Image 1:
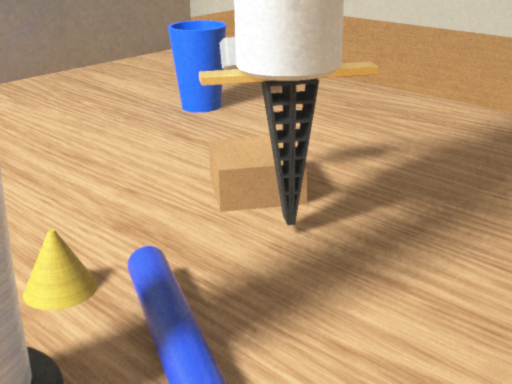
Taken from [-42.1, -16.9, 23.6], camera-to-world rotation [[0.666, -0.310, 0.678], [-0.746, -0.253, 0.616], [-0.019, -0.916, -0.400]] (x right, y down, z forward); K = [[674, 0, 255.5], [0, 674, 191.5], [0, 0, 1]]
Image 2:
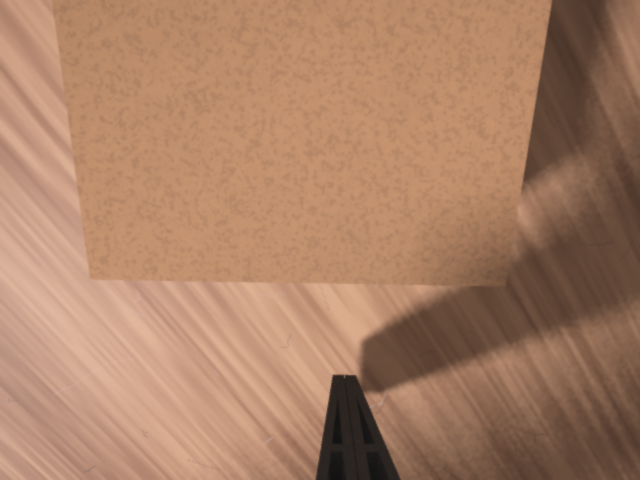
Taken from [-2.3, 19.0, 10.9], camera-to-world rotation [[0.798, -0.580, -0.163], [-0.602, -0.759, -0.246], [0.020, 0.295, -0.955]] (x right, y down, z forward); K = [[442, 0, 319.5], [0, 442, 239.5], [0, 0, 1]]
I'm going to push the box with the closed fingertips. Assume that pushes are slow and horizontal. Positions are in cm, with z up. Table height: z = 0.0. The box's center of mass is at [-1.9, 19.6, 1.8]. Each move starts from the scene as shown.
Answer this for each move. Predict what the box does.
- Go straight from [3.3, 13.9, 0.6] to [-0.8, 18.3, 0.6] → It slides along with almost no turn.
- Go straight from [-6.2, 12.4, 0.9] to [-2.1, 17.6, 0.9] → It slides, and turns counterclockwise by about 5° (seen from above).
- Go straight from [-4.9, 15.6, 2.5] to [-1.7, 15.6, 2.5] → It slides, and turns counterclockwise by about 20° (seen from above).
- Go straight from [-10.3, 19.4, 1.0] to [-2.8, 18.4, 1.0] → It slides, and turns counterclockwise by about 20° (seen from above).
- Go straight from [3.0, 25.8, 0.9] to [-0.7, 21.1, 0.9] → It slides along with almost no turn.
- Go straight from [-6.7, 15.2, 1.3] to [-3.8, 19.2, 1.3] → It slides, and turns clockwise by about 10° (seen from above).
